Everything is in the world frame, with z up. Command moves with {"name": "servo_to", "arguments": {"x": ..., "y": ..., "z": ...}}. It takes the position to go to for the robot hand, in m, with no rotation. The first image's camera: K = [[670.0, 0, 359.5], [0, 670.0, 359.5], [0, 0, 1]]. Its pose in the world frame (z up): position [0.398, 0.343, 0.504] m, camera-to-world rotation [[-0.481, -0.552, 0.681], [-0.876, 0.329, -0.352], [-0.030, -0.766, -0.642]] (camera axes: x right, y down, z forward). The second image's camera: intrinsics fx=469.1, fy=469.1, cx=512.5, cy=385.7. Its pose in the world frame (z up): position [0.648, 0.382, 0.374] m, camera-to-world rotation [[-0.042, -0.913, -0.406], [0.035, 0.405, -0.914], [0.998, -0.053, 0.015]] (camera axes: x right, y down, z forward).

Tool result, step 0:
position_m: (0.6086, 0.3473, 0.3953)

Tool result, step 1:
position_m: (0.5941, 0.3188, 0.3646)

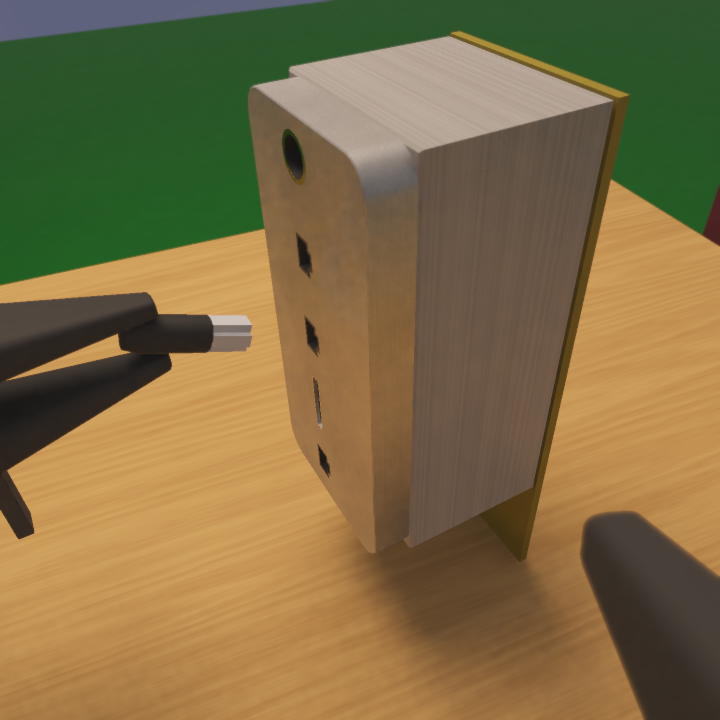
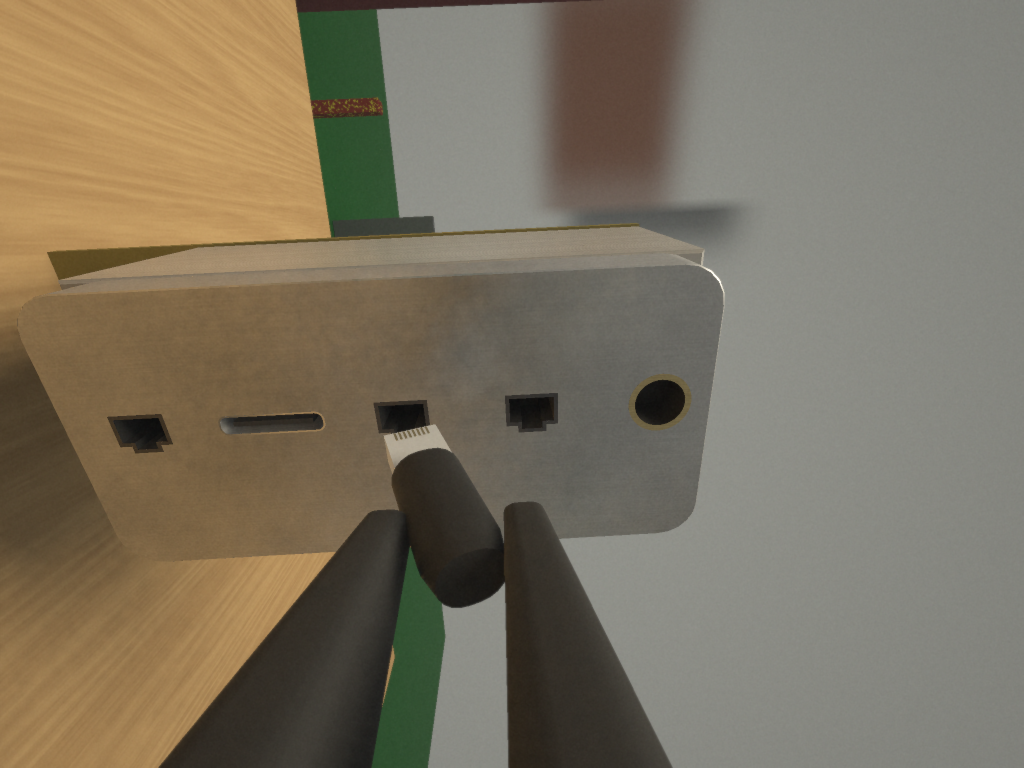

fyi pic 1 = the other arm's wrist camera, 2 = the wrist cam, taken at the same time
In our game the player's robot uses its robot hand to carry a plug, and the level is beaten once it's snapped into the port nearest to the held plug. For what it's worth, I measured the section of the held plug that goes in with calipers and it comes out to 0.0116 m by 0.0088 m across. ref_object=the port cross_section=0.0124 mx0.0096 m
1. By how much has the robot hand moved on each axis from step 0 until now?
(-0.0145, -0.0285, -0.0307)
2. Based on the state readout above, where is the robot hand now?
(0.5941, 0.3188, 0.3646)
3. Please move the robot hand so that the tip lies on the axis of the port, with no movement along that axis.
{"name": "servo_to", "arguments": {"x": 0.5887, "y": 0.3188, "z": 0.3576}}
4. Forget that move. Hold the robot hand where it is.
{"name": "servo_to", "arguments": {"x": 0.5941, "y": 0.3188, "z": 0.3646}}
